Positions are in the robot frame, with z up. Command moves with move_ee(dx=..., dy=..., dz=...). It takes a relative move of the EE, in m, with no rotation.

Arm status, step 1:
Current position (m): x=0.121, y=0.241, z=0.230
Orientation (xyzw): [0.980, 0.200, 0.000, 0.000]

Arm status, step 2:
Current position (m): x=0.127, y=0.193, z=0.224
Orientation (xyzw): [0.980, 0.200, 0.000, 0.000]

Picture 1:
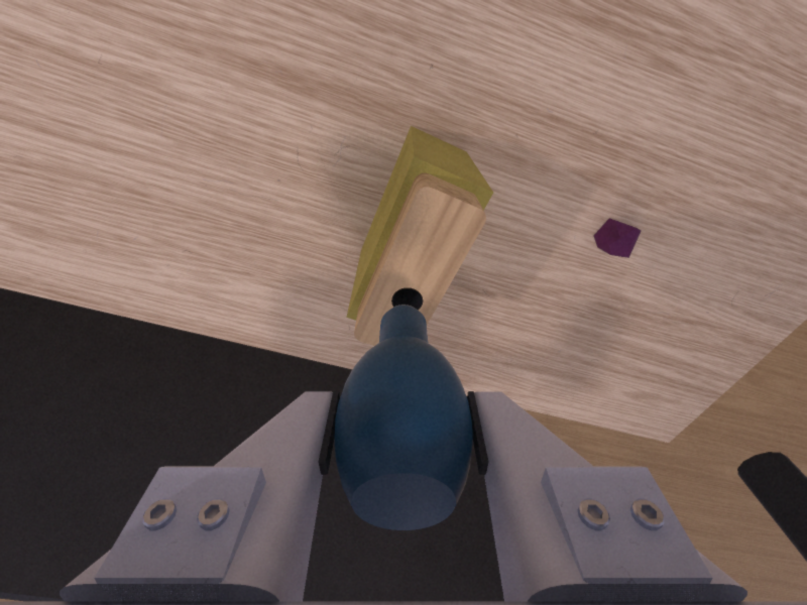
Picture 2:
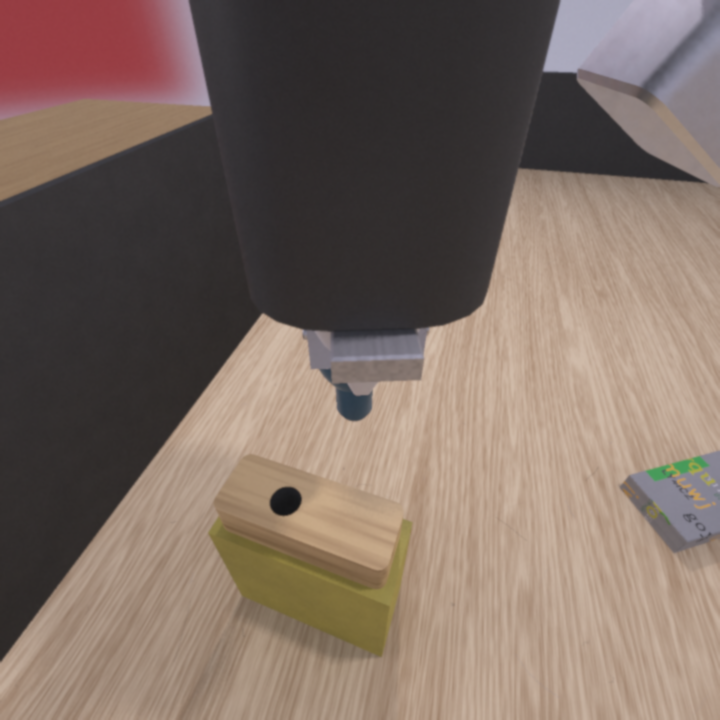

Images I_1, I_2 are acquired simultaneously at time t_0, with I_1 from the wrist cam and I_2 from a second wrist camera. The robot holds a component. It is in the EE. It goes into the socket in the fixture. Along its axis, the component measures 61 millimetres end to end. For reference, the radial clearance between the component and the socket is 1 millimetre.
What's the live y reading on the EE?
0.193
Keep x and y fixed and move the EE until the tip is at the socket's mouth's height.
move_ee(dx=0.000, dy=0.000, dz=-0.067)
